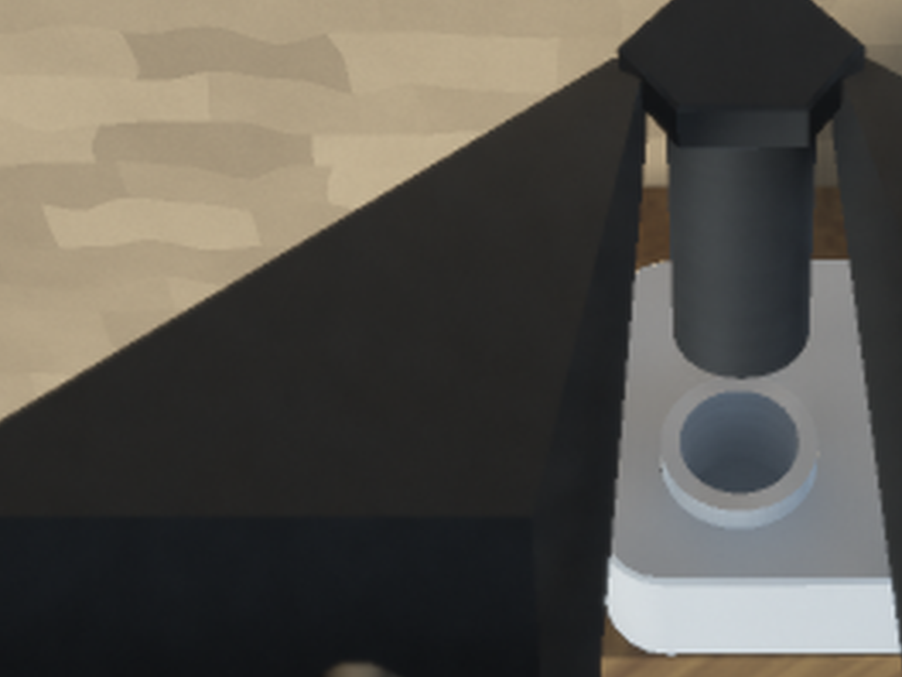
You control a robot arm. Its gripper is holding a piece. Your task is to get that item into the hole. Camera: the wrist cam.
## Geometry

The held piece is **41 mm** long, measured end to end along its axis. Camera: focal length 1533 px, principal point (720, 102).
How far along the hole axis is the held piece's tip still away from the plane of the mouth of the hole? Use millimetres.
38 mm
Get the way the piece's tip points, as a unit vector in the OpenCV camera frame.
[0.01, 0.80, 0.59]
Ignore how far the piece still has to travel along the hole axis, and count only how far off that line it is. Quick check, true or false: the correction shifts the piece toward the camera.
False
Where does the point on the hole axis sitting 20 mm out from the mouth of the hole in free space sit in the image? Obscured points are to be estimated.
(739, 356)
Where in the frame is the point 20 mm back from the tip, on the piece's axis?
(741, 199)
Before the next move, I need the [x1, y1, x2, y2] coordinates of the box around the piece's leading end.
[673, 281, 809, 378]
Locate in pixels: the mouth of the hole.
(739, 440)
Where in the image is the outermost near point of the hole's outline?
(739, 493)
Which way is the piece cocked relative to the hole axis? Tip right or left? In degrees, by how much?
0 deg
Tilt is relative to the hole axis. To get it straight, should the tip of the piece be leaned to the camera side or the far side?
Lean it 8° to the far side.
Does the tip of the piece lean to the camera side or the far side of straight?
It leans to the camera side, by 8°.
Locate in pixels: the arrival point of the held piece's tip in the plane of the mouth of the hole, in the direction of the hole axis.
(740, 499)
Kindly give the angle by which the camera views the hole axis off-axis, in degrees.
33 deg
